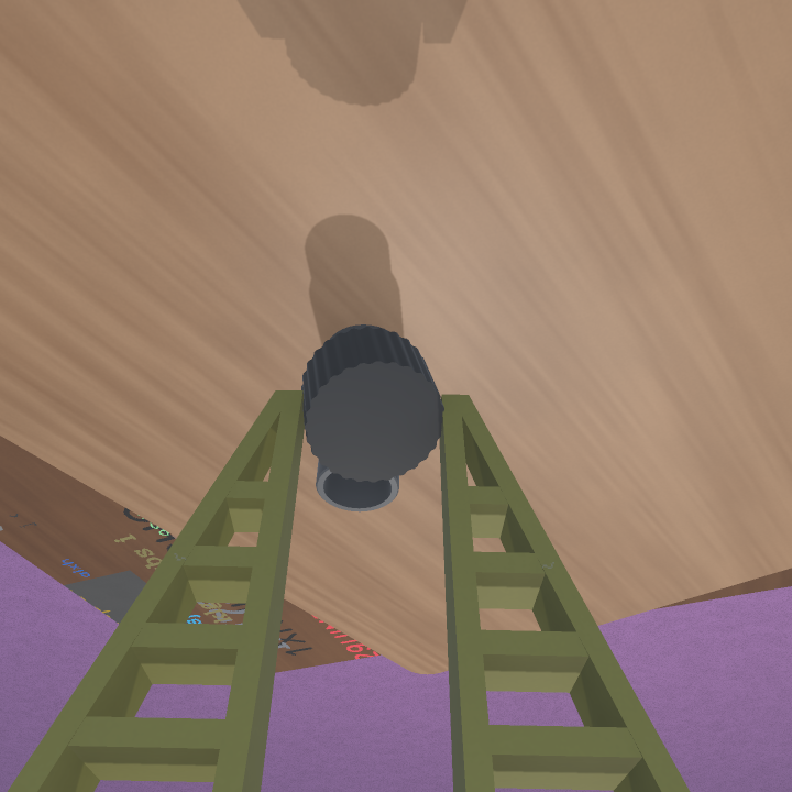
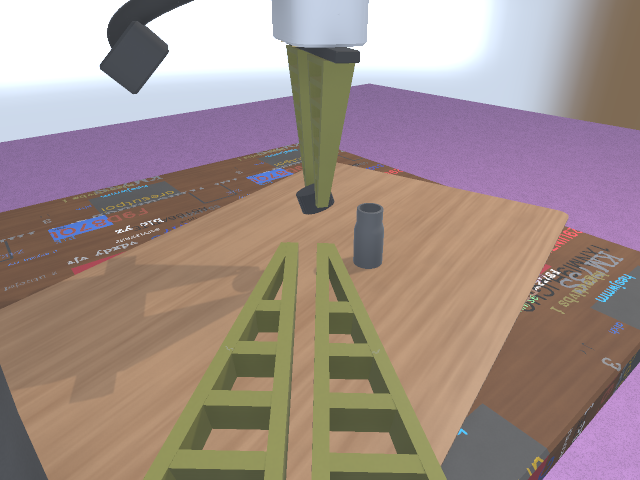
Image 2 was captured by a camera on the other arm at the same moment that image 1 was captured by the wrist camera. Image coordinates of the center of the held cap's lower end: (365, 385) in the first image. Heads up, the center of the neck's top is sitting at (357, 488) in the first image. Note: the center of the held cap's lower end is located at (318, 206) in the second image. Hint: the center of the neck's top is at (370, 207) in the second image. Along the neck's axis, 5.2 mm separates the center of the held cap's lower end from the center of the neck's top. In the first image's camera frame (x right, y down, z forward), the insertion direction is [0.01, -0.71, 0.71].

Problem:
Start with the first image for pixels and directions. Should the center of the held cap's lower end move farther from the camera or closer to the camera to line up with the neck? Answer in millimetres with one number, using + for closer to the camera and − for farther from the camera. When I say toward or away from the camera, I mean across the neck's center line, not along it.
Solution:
-41.0
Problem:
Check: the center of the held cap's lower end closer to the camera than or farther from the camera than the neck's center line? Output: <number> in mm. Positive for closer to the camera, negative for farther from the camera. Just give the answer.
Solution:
41.0
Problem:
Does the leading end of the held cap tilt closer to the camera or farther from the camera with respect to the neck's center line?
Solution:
farther
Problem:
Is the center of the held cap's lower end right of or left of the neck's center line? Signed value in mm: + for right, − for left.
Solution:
0.6
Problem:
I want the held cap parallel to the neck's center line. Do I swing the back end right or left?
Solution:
left
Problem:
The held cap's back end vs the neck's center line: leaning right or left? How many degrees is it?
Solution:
8.4° right
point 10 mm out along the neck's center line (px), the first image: (355, 522)
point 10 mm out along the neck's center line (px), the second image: (370, 195)
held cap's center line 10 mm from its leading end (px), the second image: (314, 194)
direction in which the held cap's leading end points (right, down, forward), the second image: [0.32, 0.87, 0.38]
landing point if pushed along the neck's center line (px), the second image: (318, 213)
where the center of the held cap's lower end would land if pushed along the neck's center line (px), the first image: (366, 367)
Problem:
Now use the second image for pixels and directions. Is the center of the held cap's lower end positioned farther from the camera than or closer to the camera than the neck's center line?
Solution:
closer
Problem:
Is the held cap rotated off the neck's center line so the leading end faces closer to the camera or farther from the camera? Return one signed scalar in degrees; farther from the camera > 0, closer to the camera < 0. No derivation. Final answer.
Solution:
-3.5
